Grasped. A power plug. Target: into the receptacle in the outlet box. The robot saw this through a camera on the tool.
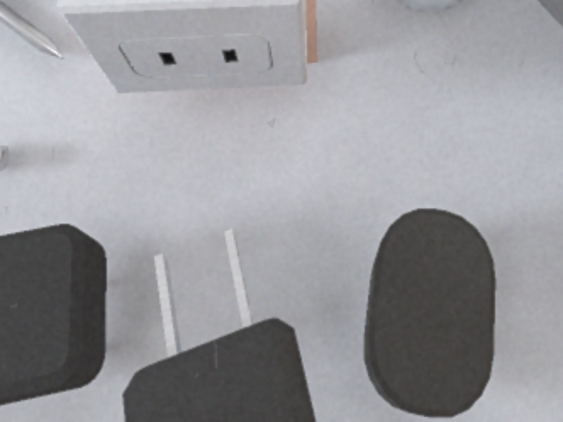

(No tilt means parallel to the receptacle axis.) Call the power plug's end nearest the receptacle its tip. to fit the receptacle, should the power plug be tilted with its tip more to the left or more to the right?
right
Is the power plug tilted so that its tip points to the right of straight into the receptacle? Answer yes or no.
no
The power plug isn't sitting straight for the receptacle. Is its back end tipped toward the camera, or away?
Toward
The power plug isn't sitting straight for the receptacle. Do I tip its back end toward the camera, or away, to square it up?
Away
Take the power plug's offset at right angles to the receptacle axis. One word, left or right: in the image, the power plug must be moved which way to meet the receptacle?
left
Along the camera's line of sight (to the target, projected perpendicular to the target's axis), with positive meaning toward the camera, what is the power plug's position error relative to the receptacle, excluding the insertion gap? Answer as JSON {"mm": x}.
{"mm": -5.1}
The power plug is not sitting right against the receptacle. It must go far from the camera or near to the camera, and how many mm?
Near to the camera, by 5.1 mm.
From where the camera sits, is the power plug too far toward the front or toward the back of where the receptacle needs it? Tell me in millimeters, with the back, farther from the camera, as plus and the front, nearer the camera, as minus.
+5.1 mm
